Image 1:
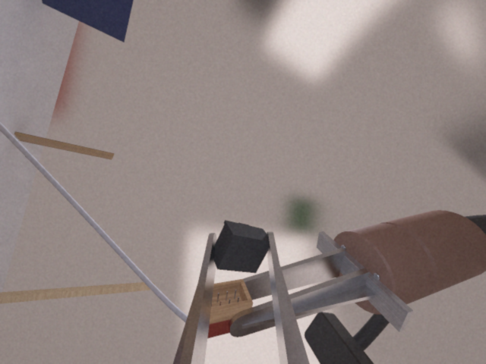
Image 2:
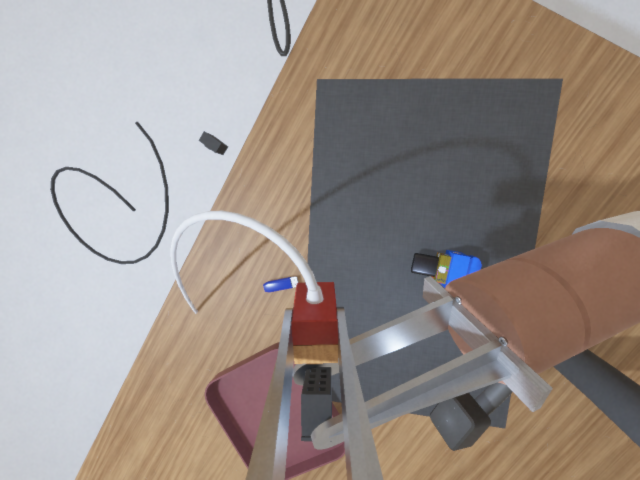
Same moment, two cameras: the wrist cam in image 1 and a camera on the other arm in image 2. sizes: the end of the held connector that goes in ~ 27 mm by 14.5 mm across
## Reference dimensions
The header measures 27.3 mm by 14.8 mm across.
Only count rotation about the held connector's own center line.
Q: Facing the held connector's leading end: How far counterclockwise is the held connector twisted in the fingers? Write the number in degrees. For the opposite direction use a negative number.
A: -25

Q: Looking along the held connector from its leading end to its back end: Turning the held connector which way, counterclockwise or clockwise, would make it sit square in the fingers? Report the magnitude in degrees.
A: Counterclockwise, 25 deg

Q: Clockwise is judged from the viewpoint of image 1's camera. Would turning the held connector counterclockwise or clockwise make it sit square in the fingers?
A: Clockwise

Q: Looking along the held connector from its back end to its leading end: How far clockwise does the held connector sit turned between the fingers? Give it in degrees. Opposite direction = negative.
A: -25
